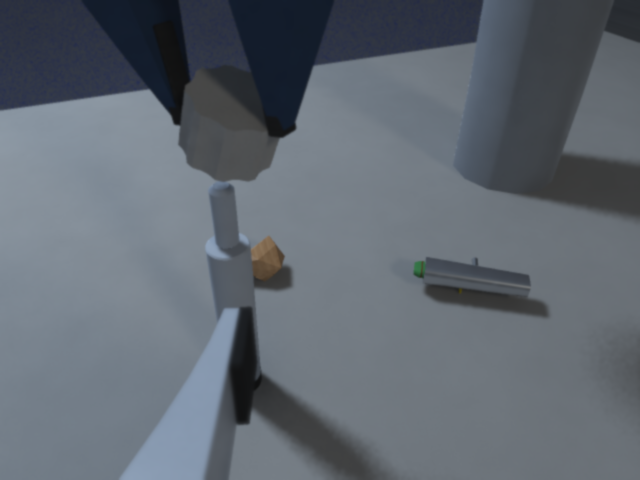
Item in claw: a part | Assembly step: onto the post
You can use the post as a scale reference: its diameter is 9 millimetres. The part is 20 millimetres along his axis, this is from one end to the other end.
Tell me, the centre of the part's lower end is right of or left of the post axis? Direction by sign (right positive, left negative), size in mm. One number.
3

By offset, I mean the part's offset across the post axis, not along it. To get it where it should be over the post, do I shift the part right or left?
left

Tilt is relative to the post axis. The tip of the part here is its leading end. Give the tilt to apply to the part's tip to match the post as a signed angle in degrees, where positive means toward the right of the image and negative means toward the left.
+14°

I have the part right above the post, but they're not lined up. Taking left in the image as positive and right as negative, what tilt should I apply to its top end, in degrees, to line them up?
14°

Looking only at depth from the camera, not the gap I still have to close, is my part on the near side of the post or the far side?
It's on the near side.

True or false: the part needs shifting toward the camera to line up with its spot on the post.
False

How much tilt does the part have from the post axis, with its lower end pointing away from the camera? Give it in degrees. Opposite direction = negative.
16

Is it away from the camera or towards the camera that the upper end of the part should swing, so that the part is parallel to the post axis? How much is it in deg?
Away, 16°
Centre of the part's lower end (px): (226, 149)
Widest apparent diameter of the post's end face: 16 px
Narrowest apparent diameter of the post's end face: 8 px
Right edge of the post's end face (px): (228, 184)
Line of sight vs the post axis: 58°
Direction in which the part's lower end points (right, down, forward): [-0.31, 0.60, 0.74]

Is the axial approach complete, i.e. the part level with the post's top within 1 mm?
No
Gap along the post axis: 15 mm
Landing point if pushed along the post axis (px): (230, 189)
